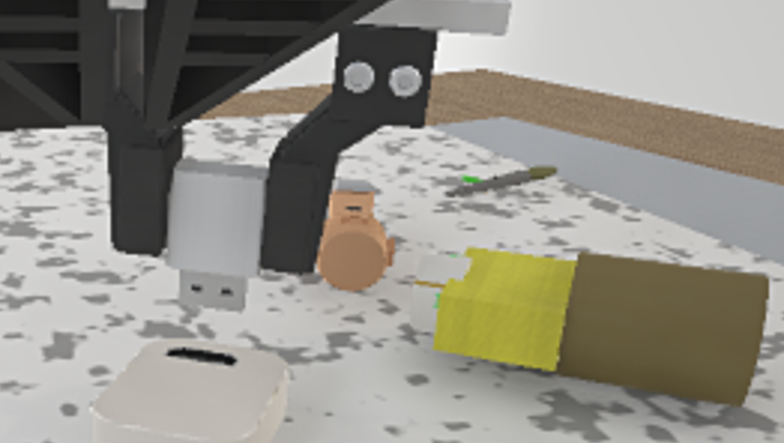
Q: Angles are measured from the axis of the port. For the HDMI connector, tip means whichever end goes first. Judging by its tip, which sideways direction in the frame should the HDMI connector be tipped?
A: Right
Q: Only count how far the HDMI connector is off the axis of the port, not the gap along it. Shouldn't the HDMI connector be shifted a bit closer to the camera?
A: Yes
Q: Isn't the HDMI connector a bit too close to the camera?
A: No
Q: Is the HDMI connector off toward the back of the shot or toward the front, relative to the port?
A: Toward the back
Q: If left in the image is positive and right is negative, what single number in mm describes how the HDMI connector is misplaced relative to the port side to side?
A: -1.6 mm
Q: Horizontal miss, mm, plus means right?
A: 1.6 mm
